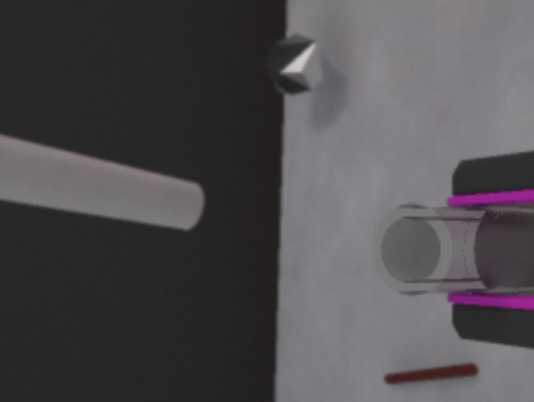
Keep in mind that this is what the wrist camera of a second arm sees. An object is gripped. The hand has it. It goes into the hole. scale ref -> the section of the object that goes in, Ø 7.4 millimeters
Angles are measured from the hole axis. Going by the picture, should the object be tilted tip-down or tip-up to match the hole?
tip-up
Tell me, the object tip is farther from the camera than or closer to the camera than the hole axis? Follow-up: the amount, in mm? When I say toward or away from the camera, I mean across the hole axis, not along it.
farther, 0.5 mm
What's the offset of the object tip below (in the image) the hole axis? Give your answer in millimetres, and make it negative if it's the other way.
-5.5
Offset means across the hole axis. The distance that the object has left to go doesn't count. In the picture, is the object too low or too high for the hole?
It's too high in the picture.
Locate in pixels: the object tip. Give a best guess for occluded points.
(189, 206)
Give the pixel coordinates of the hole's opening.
(409, 249)
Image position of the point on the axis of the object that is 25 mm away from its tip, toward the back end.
(6, 168)
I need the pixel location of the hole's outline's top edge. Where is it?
(410, 216)
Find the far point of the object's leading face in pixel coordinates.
(176, 206)
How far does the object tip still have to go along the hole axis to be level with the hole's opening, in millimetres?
39.9 mm
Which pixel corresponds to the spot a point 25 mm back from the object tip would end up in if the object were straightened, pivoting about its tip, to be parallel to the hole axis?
(5, 200)
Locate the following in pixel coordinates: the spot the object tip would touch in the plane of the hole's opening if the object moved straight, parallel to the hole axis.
(407, 213)
